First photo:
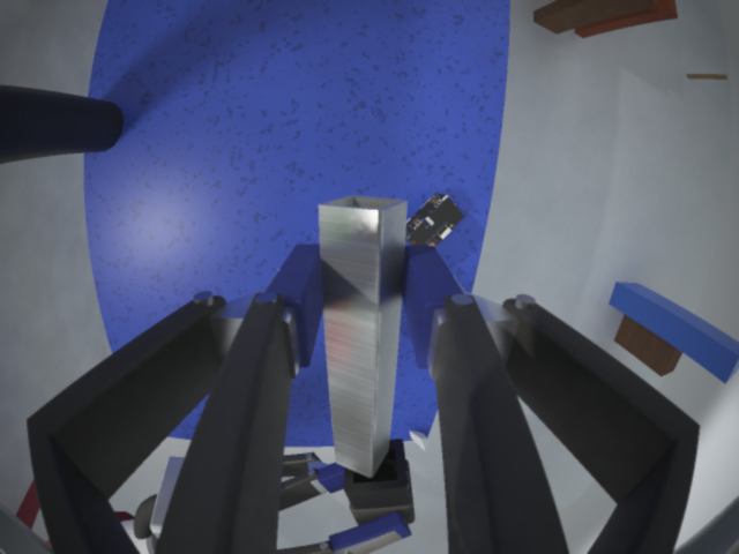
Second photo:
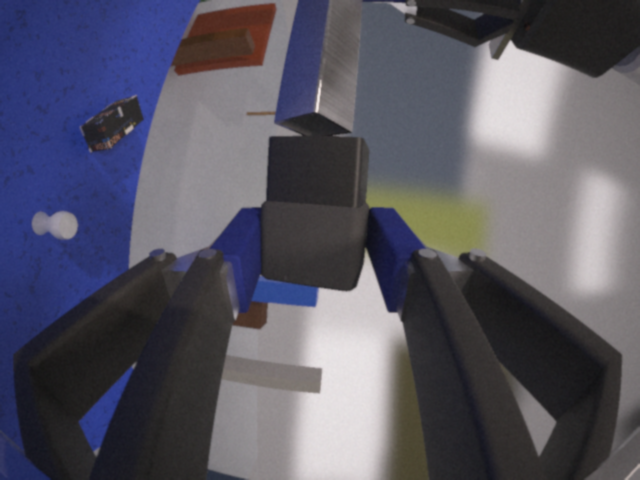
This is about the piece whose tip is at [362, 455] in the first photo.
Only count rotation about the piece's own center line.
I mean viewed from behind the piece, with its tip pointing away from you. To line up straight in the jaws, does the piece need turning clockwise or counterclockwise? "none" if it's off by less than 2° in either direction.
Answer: Counterclockwise
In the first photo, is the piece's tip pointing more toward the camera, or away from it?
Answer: Away
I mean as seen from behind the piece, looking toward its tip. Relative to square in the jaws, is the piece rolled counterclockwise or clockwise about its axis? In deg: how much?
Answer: Clockwise, 27°
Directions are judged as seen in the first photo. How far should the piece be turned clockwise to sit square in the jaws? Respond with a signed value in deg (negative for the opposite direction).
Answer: -27
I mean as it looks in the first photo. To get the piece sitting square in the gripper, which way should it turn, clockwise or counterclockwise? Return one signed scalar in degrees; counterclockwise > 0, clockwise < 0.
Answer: 27
